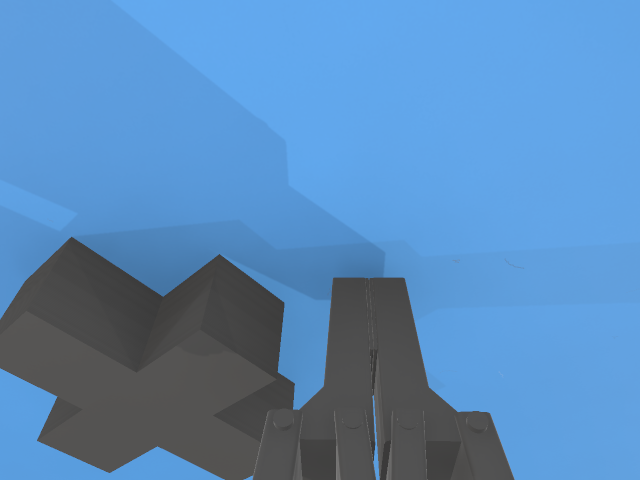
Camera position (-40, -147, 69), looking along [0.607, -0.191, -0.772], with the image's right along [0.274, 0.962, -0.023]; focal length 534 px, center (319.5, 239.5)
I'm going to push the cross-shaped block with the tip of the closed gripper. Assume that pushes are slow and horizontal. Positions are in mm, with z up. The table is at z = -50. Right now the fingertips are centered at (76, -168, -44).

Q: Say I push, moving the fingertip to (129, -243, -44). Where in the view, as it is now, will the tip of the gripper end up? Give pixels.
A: (209, 428)

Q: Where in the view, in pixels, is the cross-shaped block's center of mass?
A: (160, 372)

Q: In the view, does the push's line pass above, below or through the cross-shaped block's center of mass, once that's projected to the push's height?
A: Below it

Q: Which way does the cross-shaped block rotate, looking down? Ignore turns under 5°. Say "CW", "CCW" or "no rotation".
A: CW
